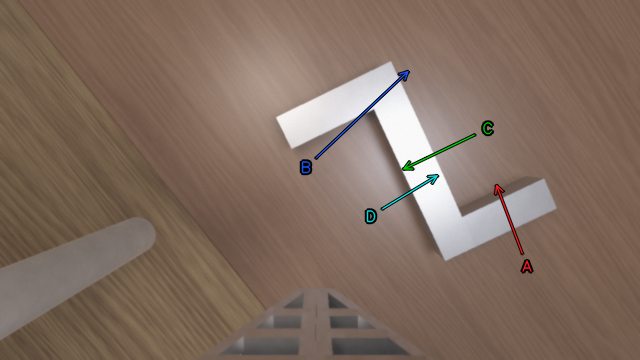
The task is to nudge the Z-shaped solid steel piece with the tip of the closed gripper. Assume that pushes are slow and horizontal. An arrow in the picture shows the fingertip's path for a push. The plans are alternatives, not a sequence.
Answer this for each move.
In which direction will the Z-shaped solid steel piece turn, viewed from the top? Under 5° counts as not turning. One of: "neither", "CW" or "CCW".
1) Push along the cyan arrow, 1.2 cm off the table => CCW
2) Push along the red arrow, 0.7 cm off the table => CCW
